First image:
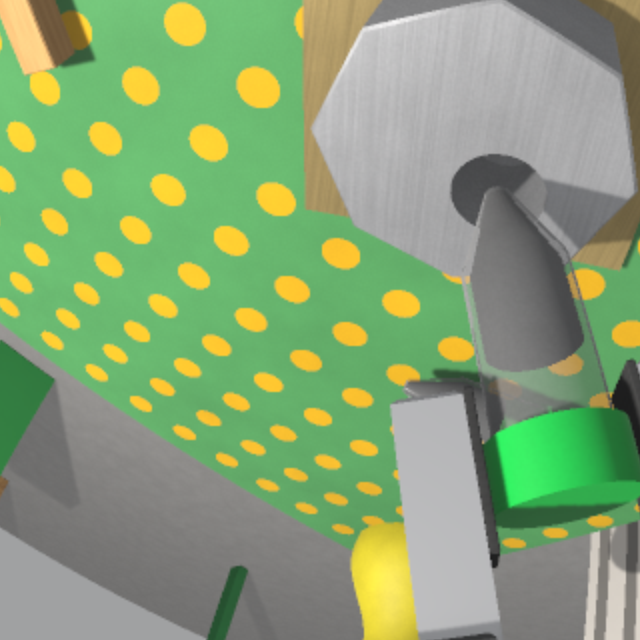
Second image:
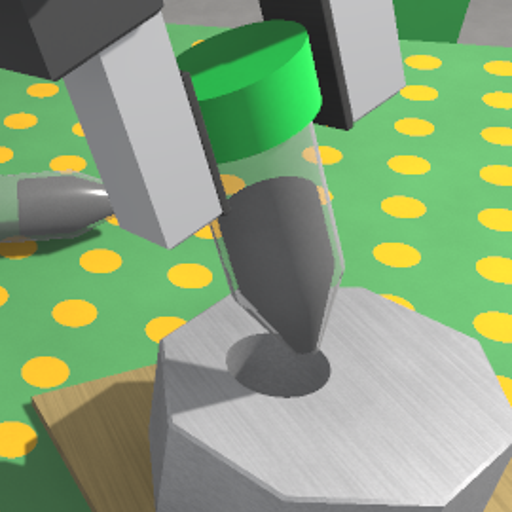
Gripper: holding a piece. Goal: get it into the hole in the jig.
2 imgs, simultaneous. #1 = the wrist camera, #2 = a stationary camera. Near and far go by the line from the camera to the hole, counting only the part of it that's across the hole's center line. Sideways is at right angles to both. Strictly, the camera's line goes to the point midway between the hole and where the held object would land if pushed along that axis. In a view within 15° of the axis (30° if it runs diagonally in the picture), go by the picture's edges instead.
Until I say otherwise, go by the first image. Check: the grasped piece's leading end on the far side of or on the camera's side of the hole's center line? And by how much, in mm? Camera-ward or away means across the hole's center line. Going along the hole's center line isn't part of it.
8 mm to the camera's side

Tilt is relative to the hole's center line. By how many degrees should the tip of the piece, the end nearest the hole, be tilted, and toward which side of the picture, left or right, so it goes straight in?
18° to the right

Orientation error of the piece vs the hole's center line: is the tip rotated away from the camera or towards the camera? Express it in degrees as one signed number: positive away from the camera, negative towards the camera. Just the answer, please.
-12

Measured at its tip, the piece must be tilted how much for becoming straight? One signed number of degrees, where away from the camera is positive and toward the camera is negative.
+12°

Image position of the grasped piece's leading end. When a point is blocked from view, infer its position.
(496, 194)

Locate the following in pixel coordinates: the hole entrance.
(498, 195)

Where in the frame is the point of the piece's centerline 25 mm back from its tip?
(518, 281)

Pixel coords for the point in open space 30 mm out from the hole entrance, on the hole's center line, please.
(485, 273)

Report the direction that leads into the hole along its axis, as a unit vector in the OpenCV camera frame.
[0.18, -0.70, 0.69]

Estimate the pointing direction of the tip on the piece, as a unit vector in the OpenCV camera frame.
[-0.12, -0.84, 0.53]

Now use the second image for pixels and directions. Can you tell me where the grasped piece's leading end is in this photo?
(305, 349)

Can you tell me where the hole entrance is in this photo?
(277, 364)

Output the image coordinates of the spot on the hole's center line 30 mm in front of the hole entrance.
(301, 265)

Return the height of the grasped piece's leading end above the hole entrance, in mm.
11

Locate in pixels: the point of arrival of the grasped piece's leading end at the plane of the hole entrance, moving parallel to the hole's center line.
(297, 382)

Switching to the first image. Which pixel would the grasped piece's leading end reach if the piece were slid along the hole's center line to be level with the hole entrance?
(500, 170)

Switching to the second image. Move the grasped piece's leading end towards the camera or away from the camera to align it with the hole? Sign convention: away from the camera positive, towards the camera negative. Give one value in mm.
+5

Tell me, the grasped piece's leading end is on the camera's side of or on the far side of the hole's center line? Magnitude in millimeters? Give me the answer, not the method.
5 mm to the camera's side

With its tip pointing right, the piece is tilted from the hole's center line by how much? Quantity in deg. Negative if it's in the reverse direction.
+21

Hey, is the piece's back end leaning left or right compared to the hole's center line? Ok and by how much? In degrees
21 degrees left
